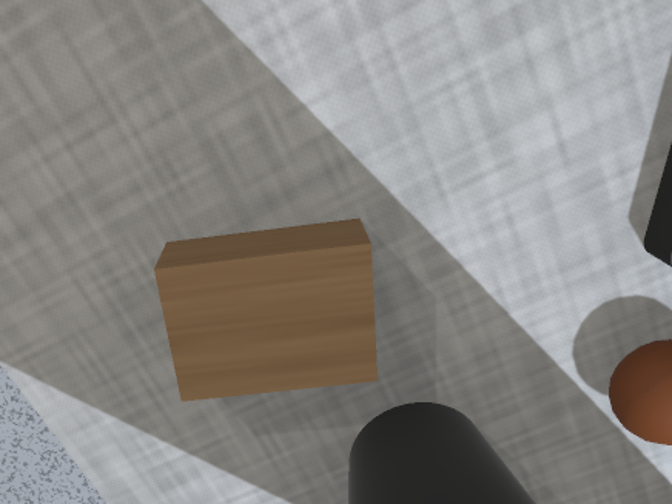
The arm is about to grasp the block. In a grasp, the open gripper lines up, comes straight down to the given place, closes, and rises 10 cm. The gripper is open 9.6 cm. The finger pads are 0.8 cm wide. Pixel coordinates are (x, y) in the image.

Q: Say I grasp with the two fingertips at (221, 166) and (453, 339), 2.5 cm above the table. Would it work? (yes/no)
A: no
